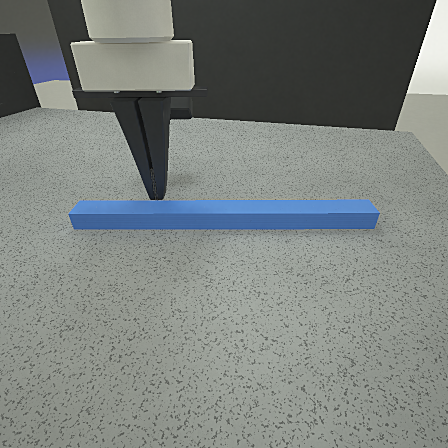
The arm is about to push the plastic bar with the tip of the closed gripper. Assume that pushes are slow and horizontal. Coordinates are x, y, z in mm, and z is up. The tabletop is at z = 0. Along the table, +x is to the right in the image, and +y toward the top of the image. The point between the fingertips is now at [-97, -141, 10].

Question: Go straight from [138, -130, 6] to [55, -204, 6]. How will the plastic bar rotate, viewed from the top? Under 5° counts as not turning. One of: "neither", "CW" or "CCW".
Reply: CW
